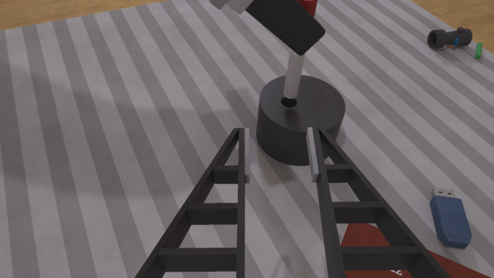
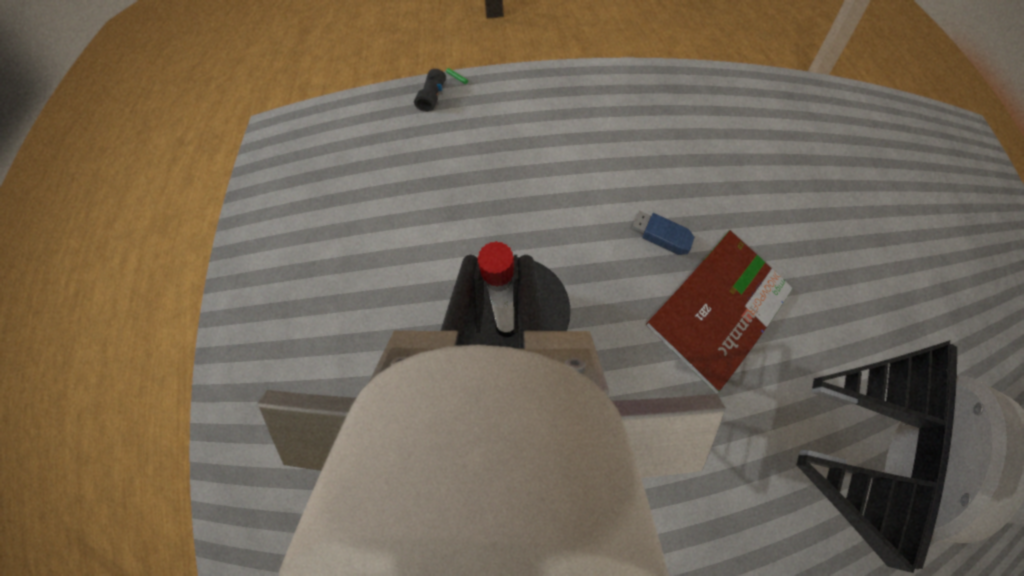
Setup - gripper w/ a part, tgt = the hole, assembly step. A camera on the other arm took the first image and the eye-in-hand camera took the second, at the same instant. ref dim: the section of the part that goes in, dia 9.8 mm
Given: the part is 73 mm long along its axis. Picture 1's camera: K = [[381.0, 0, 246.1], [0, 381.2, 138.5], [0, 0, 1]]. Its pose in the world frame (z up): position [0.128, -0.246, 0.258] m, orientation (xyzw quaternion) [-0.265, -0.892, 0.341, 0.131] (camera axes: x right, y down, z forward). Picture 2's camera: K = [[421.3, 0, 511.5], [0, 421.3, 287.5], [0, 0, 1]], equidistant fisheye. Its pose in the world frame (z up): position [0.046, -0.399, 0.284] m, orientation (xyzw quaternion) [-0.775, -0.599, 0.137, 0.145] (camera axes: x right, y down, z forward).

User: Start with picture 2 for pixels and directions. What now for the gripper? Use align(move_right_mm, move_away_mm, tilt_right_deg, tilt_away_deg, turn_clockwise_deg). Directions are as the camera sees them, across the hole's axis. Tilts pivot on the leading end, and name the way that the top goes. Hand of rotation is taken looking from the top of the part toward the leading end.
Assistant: align(0.0, 0.1, 0, 0, 0)

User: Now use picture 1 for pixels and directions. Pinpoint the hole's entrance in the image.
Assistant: (289, 101)

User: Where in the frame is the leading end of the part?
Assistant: (290, 94)

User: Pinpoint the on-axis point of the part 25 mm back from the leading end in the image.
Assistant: (295, 65)

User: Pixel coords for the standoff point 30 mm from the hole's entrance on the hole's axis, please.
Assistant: (295, 67)

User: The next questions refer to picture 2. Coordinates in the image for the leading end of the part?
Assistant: (506, 323)

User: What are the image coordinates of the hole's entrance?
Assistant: (506, 326)

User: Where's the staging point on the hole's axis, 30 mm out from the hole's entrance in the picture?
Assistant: (503, 306)

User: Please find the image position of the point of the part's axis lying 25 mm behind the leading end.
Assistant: (503, 305)

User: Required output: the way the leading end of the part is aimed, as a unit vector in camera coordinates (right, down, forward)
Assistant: [0.04, 0.39, 0.92]

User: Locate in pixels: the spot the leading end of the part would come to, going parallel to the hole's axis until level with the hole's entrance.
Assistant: (506, 327)

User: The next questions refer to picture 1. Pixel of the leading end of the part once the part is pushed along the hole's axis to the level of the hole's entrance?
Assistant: (288, 101)
